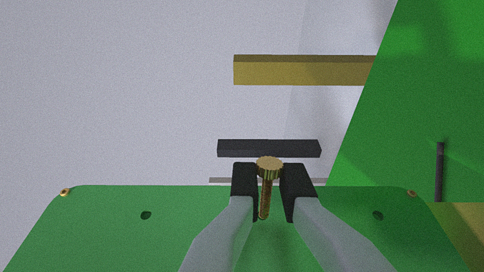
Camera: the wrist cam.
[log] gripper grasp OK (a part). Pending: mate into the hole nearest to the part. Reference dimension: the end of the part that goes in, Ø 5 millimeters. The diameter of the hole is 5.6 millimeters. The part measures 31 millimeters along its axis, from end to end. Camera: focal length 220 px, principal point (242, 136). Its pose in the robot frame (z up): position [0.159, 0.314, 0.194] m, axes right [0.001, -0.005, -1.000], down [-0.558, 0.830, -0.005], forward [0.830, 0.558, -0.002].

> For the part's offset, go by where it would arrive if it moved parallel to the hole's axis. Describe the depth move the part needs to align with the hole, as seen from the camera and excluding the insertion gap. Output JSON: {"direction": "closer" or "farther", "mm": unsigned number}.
{"direction": "farther", "mm": 3.3}

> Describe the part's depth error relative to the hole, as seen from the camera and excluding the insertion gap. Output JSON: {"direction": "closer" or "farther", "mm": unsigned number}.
{"direction": "closer", "mm": 3.3}

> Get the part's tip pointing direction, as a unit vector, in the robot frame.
[-0.16, 0.99, 0.04]

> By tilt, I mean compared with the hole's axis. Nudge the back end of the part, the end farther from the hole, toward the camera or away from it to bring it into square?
Toward the camera

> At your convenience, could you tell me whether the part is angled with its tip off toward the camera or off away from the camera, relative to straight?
Toward

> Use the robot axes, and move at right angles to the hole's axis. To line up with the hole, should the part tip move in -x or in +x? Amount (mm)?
+x, 3.3 mm

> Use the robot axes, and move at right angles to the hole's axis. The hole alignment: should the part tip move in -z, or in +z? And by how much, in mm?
+z, 0.1 mm

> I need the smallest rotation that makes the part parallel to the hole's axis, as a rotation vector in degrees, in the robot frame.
[-2, 0, -20]

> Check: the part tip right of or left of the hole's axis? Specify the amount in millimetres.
right, 0.8 mm

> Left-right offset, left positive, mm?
-0.8 mm

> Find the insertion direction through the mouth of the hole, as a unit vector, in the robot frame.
[0.18, 0.98, 0.00]

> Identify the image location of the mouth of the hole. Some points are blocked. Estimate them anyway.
(262, 215)

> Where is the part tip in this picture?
(263, 215)

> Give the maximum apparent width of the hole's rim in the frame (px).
11 px

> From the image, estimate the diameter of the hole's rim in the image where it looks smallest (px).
10 px

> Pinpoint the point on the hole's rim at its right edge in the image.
(267, 216)

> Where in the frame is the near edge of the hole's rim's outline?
(261, 220)

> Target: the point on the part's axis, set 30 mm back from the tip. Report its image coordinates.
(269, 163)

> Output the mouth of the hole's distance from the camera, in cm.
12.4 cm

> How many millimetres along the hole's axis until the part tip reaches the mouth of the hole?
6.3 mm

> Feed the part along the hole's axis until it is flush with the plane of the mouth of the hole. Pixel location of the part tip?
(262, 221)
